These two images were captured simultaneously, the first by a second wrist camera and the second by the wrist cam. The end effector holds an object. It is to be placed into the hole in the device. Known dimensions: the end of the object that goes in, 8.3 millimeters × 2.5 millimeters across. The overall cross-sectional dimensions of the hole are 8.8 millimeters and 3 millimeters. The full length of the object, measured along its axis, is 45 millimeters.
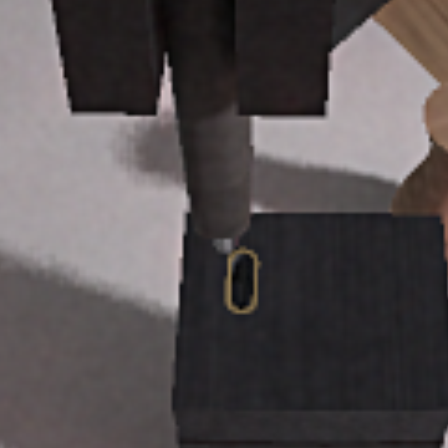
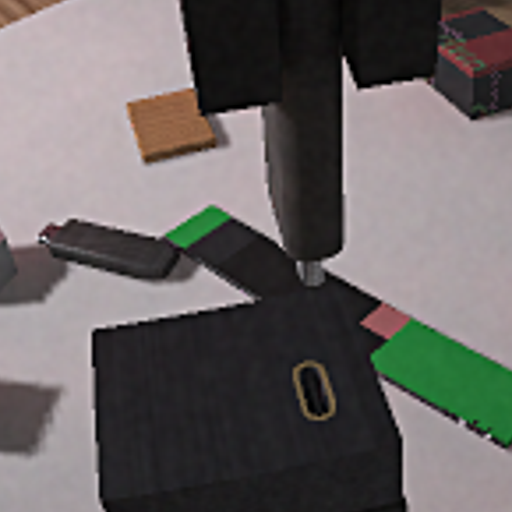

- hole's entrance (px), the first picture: [242, 280]
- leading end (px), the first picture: [227, 224]
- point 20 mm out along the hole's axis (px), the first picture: [238, 204]
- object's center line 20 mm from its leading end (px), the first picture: [215, 109]
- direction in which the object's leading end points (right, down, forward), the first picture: [0.03, 0.68, 0.74]
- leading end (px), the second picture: [306, 262]
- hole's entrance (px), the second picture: [313, 390]
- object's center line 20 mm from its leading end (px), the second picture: [300, 124]
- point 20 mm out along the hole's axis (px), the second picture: [301, 279]
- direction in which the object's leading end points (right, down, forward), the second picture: [0.00, 0.82, 0.57]
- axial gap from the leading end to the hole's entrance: 20 mm
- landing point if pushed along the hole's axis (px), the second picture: [318, 372]
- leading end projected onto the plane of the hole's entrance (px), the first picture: [232, 298]

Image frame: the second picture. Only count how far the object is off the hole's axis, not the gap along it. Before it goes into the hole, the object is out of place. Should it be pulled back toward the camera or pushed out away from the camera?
Pulled back

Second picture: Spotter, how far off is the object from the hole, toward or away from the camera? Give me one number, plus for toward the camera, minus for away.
-3 mm

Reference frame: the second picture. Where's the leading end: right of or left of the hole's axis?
right

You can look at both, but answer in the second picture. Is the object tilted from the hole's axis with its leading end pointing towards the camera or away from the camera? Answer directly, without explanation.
away
